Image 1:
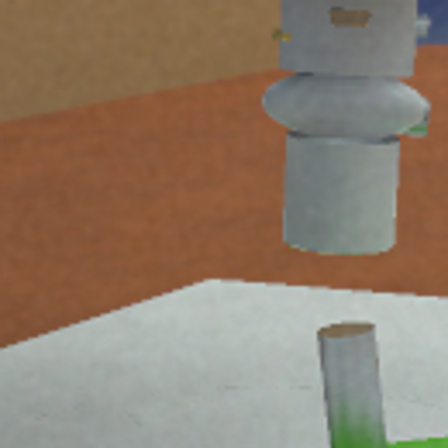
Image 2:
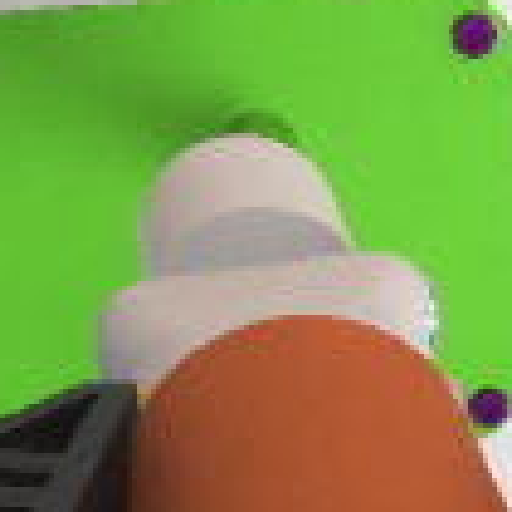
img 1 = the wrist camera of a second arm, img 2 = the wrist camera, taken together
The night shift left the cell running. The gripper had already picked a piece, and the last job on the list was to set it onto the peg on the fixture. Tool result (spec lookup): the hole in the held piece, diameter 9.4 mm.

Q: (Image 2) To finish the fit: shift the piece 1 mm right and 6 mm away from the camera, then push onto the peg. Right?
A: No. Tilt the piece's tail end 9° left, pivoting on its leading end. Then make that move, and slide it straight on.
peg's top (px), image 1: (345, 329)
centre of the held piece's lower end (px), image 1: (338, 242)
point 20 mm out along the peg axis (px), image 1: (331, 197)
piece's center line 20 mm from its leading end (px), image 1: (344, 109)
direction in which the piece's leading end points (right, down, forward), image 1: [-0.06, 0.96, 0.28]
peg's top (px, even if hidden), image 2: (248, 236)
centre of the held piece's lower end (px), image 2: (237, 229)
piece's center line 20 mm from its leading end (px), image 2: (264, 336)
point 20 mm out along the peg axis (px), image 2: (235, 333)
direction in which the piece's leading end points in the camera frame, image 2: [-0.15, -0.27, 0.95]
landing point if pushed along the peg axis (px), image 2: (245, 178)
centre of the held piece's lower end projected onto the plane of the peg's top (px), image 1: (346, 320)
